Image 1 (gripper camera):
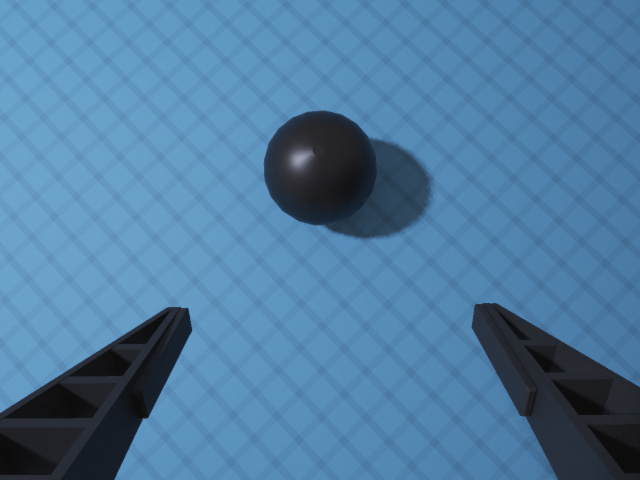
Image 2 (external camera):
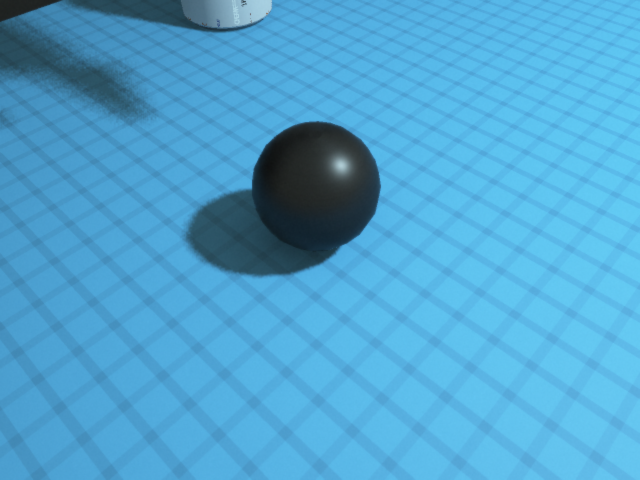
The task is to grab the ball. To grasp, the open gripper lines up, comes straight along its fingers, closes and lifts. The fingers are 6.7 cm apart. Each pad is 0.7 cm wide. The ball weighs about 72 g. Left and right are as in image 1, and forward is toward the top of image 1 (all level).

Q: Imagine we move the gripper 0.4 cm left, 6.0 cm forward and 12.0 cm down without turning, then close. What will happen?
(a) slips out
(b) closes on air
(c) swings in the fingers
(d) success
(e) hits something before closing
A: d

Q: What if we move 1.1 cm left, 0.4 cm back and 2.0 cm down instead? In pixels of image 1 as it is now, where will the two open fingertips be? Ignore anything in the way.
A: (174, 329) and (408, 326)

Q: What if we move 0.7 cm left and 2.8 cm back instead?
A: (158, 439) and (448, 438)
